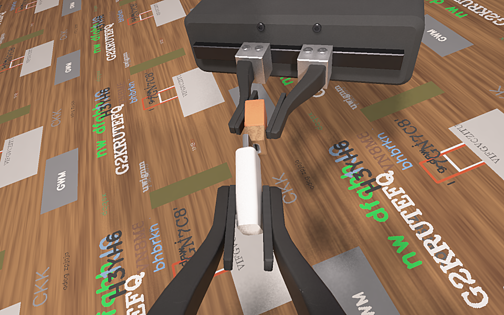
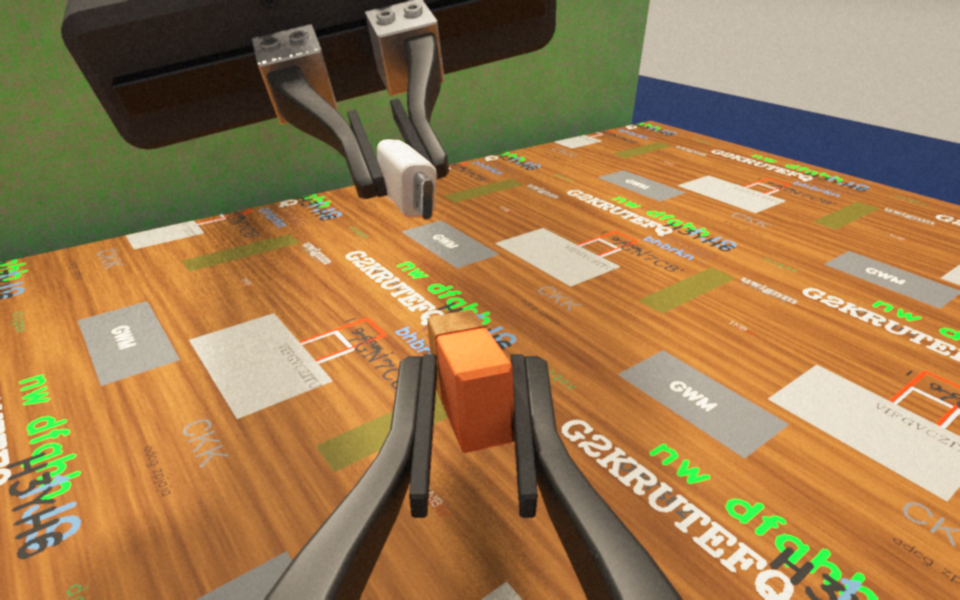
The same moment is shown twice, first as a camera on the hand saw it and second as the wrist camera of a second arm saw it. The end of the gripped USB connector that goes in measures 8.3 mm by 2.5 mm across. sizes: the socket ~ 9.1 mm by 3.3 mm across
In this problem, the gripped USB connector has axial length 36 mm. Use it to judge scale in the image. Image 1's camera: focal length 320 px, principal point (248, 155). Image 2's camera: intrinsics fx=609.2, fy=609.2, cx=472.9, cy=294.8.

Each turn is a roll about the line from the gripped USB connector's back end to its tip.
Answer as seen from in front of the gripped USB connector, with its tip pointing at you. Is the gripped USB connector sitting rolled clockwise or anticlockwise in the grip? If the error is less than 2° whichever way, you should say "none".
clockwise

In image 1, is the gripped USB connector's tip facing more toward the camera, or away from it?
away
